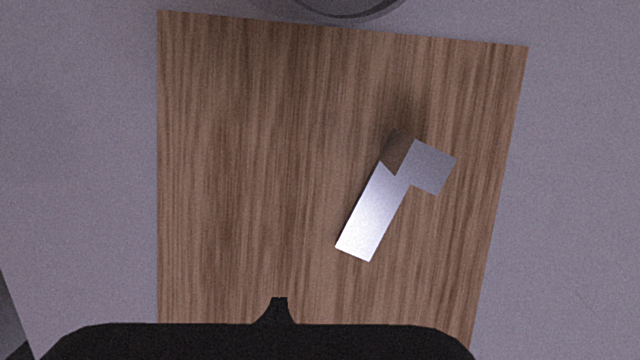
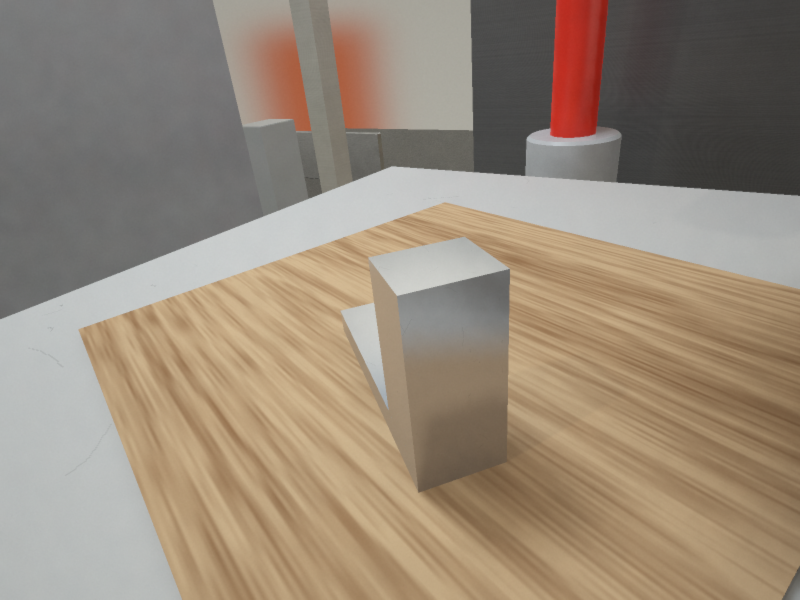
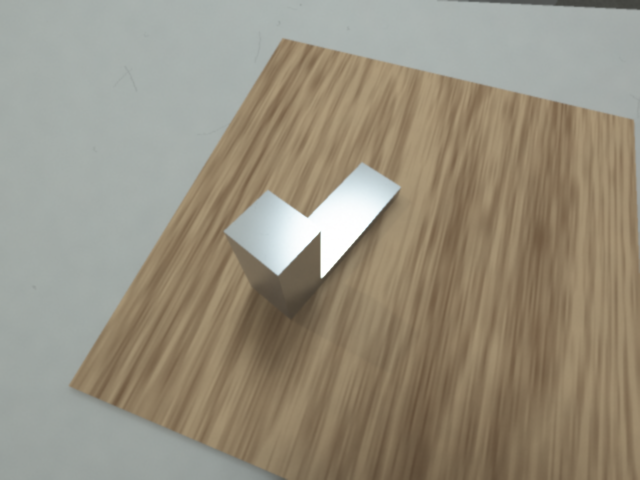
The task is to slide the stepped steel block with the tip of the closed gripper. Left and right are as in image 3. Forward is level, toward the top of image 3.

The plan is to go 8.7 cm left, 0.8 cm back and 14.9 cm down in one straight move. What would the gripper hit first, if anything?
The stepped steel block
